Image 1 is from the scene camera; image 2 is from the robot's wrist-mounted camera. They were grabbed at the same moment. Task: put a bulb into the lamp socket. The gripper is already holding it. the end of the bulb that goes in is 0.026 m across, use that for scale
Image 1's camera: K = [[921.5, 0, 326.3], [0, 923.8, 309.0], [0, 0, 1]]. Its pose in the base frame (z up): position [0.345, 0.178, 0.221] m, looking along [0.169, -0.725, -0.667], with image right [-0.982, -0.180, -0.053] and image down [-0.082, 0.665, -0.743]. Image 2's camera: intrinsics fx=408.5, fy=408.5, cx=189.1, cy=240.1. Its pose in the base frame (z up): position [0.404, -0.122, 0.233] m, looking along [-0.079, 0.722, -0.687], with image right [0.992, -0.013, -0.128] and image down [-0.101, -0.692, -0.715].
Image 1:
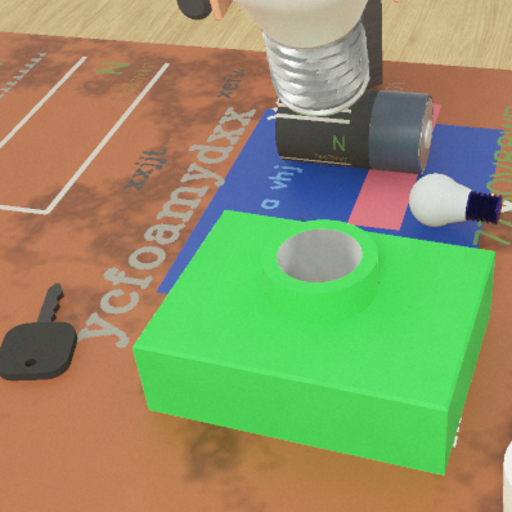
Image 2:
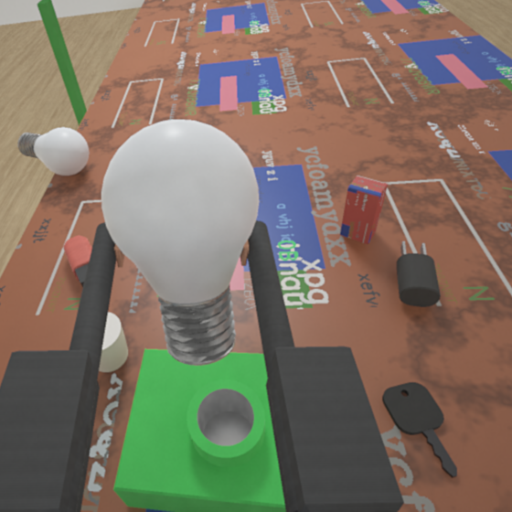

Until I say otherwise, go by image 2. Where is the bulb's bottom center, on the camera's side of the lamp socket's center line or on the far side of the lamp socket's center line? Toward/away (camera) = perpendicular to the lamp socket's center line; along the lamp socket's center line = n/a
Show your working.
Image 2: bottom at (201, 343), lamp socket at (225, 415)
Image 1: bottom at (321, 81), lamp socket at (319, 254)
Let g be the gap along the axis, d the offset away from image 2's camera, and s the offset to the right in image 2
s ≈ -4.3 mm
In image 2 it looks 25.3 mm out along the axis: 0.39 g + 0.92 d + 0.02 s = 25.3
In image 1 it looks 45.8 mm out along the axis: 0.78 g - 0.62 d + 0.08 s = 45.8
Solving: g = 60.7 mm, d = 1.9 mm
Final answer: far side
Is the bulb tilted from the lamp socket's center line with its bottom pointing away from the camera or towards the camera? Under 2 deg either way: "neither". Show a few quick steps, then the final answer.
If it were straight, the bulb would be seen about 32° from end-on
It's seen about 52° from end-on
Its back end leans 52 - 32 = 20° away from the camera, so its bottom points towards the camera
Final answer: towards
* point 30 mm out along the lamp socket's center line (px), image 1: (313, 173)
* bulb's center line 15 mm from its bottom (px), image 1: (315, 40)
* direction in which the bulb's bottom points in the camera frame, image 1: [0.11, 0.47, 0.88]
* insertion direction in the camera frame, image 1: [0.05, 0.74, 0.67]
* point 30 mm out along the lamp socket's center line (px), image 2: (220, 385)
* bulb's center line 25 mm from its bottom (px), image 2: (193, 285)
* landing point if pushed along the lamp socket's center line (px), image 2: (215, 413)
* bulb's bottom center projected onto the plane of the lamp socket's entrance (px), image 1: (332, 259)
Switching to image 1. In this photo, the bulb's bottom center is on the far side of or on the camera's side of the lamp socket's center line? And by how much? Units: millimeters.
2.5 mm to the camera's side
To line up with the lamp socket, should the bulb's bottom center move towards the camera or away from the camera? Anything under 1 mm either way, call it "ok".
away
